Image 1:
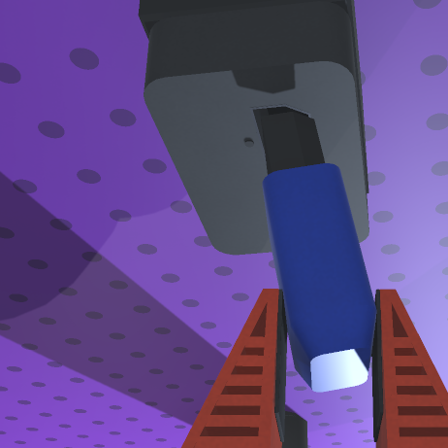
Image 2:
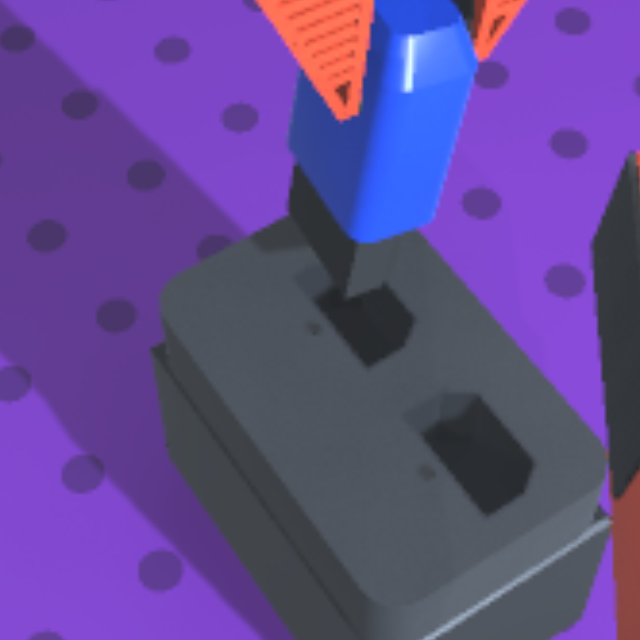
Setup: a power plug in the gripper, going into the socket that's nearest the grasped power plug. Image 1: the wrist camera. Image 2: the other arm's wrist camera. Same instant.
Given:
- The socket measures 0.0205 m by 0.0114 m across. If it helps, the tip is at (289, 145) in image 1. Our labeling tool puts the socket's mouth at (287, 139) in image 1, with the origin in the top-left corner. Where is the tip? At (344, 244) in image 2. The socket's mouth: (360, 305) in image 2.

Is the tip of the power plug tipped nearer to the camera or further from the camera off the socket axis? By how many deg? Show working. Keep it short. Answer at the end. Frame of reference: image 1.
If it were straight, the power plug would be seen about 50° from end-on
It's seen about 49° from end-on
Its rear end leans 50 - 49 = 1° nearer to the camera, so its tip points further from the camera
Final answer: further, 1 deg

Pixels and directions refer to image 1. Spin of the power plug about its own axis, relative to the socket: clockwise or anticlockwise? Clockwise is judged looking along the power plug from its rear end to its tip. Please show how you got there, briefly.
Across its tip, its midline runs from (264, 149) to (314, 141)
Matched to the socket, that would run from (264, 151) to (314, 139)
So it's rolled about 6° clockwise
Final answer: clockwise

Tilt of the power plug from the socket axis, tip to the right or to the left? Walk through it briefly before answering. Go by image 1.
Tip at (289, 145)
50 mm back along its center line: (337, 358)
If it were straight, that would be at (292, 364)
The difference has a component of 44.9 px to the right
At about 5.53 px/mm, that's 44.9 / 5.53 = 8.1 mm
Its rear end leans asin(8.1 / 50) = 9° that way, so its tip points to the left
Final answer: left

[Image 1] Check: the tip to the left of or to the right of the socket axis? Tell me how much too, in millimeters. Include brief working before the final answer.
Tip at (289, 145), socket at (287, 139)
Gap along the axis ≈ 7.6 mm
Pushed straight in, it lands at (289, 117)
Its miss has a component of 2.5 px to the right
Scale that way ≈ 4.58 px/mm
Offset = 2.5 / 4.58 = 0.5 mm
Final answer: right, 0.5 mm

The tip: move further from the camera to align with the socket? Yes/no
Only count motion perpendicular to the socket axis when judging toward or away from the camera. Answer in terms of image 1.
yes

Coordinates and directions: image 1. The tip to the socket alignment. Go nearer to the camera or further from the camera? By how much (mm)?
further, 7.0 mm

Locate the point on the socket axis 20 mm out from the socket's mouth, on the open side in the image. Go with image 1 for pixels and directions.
(287, 213)

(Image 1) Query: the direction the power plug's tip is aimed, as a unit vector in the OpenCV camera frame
[-0.20, -0.88, 0.42]

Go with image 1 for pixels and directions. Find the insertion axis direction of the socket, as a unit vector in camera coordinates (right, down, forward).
[-0.04, -0.91, 0.42]

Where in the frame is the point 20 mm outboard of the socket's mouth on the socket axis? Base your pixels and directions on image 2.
(362, 231)

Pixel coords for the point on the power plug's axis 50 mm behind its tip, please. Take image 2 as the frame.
(398, 4)

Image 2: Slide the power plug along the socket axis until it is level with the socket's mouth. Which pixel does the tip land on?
(344, 271)

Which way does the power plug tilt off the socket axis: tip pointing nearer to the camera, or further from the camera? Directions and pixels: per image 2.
nearer

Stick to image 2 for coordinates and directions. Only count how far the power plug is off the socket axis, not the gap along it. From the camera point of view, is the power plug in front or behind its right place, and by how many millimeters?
Behind, 6.5 mm
